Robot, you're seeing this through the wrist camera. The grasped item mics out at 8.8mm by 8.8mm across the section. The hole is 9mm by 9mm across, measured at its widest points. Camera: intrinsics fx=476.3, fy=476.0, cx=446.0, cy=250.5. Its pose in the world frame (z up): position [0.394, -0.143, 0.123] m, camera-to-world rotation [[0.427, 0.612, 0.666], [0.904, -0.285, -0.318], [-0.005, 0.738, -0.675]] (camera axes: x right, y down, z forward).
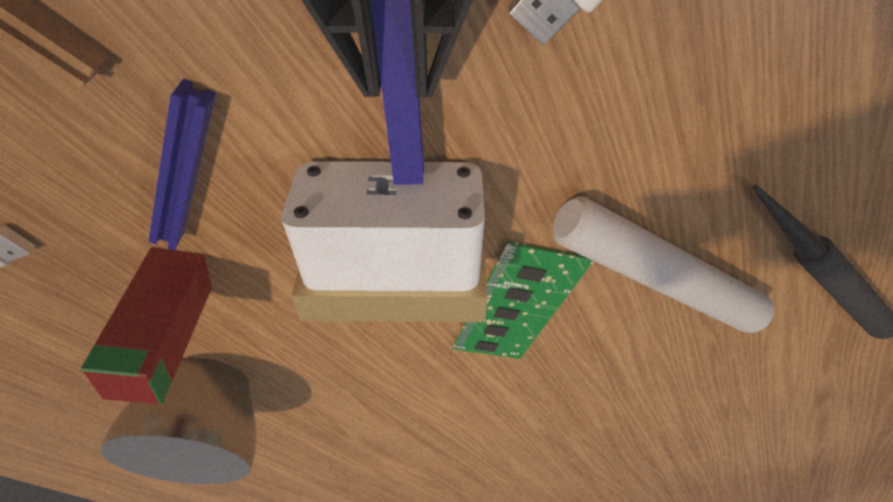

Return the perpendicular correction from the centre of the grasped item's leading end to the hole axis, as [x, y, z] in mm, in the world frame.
[-3.4, -7.1, 3.1]
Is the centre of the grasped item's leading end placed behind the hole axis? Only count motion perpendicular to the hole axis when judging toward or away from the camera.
Yes
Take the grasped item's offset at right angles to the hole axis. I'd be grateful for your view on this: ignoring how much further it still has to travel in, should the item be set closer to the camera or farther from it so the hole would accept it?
closer
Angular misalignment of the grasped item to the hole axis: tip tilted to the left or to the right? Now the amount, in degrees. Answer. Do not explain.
1 degree right
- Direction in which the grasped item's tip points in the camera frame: [0.03, 0.74, 0.68]
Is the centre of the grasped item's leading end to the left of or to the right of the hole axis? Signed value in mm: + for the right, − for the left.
+8.3
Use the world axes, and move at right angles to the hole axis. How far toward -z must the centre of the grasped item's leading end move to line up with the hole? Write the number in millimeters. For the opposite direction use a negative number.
-3.1
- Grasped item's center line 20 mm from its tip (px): (403, 114)
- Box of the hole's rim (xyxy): [365, 175, 398, 195]
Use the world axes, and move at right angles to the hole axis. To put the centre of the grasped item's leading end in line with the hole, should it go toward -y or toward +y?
-y
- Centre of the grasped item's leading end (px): (409, 176)
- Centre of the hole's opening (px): (382, 185)
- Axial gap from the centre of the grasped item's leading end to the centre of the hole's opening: 0.6 mm
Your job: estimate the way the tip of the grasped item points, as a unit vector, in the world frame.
[0.91, -0.40, 0.09]
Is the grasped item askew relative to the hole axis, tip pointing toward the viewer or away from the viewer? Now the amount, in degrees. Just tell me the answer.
5 degrees toward
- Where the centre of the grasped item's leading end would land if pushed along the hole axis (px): (409, 178)
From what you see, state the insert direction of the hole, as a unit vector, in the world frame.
[0.90, -0.43, 0.00]
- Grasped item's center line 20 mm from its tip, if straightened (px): (405, 118)
